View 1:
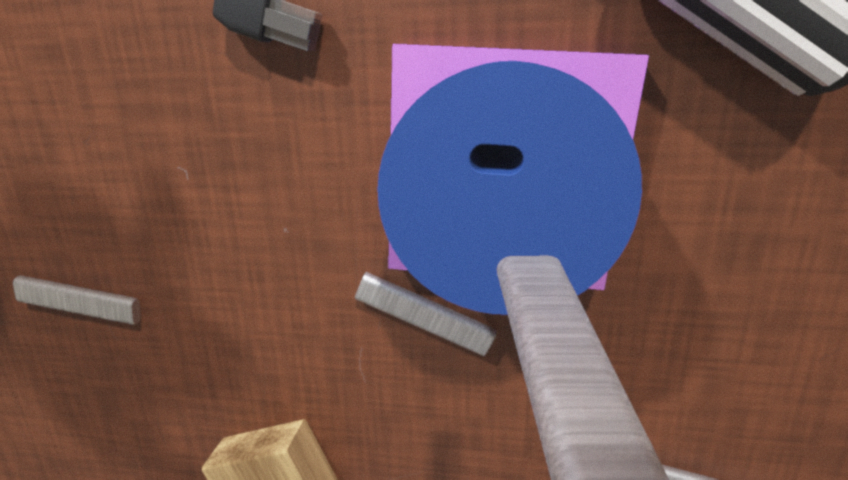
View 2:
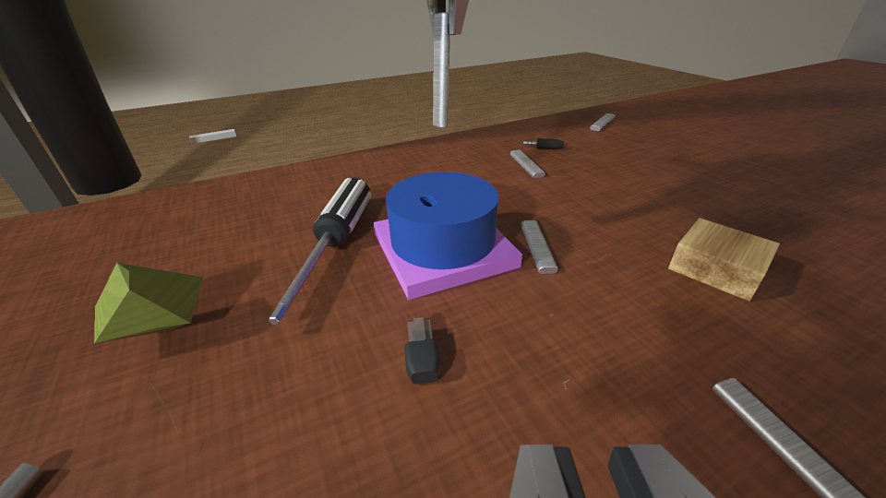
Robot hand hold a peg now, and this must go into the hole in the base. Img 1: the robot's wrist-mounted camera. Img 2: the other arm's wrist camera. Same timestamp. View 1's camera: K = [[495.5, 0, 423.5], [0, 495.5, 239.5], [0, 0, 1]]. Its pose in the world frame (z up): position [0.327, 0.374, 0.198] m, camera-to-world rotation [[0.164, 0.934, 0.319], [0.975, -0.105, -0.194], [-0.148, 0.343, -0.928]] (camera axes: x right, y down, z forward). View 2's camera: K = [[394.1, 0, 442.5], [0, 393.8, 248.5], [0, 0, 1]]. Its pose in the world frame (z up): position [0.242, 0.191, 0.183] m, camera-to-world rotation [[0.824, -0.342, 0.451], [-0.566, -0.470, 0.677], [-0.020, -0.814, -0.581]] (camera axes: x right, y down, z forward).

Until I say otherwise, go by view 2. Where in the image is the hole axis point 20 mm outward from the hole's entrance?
(426, 169)

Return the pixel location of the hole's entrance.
(428, 200)

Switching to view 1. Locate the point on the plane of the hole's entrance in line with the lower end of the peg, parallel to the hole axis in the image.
(521, 206)

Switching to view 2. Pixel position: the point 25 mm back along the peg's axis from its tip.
(441, 78)

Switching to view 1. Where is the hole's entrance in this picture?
(496, 159)

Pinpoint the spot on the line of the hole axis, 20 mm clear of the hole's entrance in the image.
(495, 177)

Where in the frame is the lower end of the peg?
(528, 267)

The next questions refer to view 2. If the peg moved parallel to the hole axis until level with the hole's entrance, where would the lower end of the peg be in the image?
(441, 191)

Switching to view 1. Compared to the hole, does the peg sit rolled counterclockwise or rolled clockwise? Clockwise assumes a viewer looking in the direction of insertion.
counterclockwise

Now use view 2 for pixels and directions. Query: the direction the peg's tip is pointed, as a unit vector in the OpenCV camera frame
[-0.02, 0.91, 0.42]

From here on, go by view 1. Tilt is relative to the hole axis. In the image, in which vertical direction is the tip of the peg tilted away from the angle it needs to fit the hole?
Up

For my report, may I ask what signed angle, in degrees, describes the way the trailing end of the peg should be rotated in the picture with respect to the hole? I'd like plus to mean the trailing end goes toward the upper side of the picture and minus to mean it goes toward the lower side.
+7°

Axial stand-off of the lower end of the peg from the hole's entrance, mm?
41.0 mm

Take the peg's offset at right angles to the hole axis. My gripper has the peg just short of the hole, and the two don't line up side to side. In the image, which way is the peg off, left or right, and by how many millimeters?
Right, 7.1 mm

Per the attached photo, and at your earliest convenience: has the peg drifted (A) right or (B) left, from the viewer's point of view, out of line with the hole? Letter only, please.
A

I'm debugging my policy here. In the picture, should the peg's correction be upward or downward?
Upward

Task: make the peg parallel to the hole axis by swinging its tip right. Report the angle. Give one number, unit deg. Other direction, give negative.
9

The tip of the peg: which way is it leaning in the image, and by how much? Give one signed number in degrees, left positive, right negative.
9°

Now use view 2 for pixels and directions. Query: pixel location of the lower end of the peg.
(440, 126)

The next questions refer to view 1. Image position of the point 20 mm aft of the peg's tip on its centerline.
(553, 334)

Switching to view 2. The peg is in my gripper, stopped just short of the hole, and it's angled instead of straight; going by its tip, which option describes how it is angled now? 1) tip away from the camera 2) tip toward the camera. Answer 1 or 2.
2

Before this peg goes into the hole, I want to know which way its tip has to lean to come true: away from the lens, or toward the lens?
Away from the lens

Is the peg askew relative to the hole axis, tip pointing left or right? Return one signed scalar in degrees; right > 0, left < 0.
-3

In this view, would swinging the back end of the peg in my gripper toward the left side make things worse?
No
